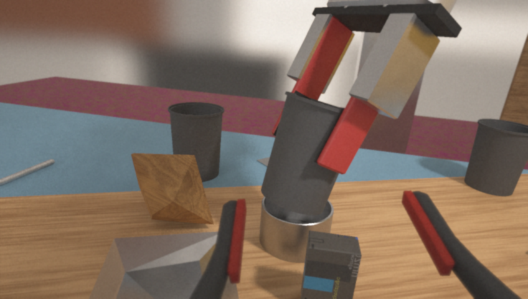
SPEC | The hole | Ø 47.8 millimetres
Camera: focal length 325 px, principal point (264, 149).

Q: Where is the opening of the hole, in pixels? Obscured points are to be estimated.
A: (297, 204)
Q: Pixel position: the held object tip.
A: (291, 198)
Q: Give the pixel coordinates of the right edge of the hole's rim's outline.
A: (331, 208)
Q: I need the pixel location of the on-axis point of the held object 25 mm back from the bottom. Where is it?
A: (303, 165)
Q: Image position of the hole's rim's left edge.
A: (264, 199)
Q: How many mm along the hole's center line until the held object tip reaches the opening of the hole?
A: 6.1 mm
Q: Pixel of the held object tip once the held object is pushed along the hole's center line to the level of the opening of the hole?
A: (291, 206)
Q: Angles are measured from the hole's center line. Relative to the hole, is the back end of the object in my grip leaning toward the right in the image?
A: Yes
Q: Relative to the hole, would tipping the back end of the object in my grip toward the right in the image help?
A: No
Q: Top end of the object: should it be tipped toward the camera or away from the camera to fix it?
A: toward
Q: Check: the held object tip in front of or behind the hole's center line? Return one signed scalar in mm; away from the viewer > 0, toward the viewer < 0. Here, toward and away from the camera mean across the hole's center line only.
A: -4.9
